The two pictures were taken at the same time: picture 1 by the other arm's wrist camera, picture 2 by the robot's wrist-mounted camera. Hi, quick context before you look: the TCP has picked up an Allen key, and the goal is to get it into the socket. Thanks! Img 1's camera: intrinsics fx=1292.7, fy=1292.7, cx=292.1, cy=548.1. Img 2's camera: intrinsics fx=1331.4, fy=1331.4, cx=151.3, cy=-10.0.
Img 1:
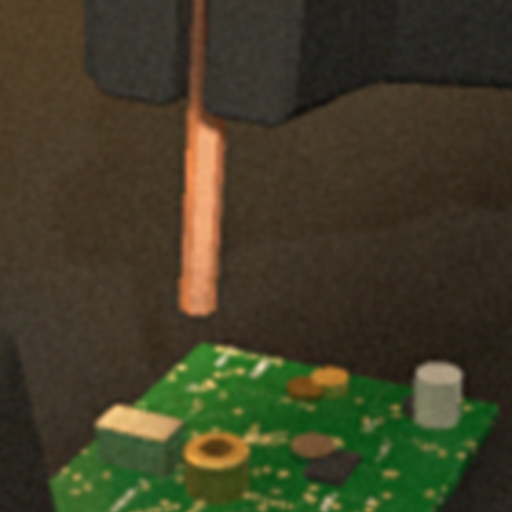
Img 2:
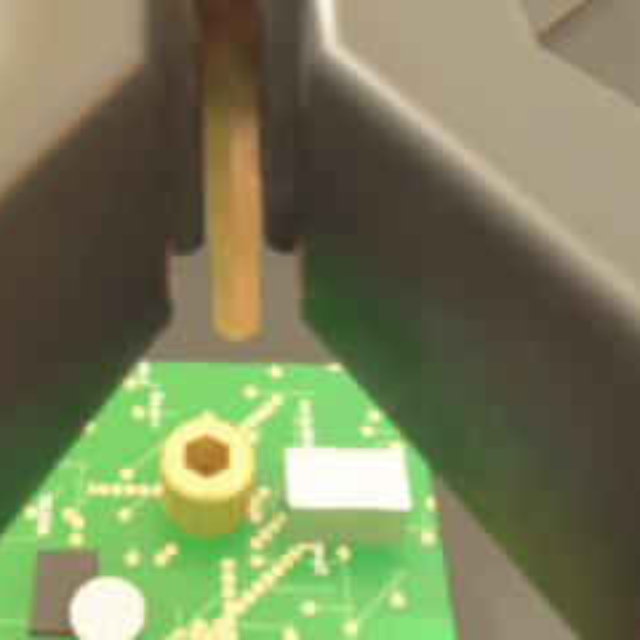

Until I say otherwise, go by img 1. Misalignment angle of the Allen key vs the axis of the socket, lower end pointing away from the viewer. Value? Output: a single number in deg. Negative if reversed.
-4

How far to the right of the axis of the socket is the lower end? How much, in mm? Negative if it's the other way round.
-2

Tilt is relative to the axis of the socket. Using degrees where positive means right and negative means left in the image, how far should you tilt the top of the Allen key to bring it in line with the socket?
-5°

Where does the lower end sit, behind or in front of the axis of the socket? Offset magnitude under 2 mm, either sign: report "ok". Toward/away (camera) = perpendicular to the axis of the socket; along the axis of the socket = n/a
ok

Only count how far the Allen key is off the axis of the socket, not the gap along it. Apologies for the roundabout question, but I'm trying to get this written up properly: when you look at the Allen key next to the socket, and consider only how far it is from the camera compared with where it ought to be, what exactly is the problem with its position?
It's too far from the camera
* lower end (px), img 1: [197, 310]
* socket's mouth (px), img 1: [216, 447]
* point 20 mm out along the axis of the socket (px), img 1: [211, 309]
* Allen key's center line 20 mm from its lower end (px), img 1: [205, 148]
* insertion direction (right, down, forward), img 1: [-0.01, 0.81, 0.58]
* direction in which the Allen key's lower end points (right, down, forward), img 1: [-0.09, 0.85, 0.52]
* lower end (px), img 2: [236, 321]
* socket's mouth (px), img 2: [207, 455]
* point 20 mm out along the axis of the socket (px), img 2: [209, 311]
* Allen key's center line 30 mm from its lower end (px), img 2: [229, 67]
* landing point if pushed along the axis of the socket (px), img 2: [231, 460]
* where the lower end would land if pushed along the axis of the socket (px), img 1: [202, 442]

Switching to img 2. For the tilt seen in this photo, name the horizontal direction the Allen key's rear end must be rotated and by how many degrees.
Right, 2°

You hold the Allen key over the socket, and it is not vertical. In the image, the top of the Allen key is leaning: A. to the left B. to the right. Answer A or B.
A

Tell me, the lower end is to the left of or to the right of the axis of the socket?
right
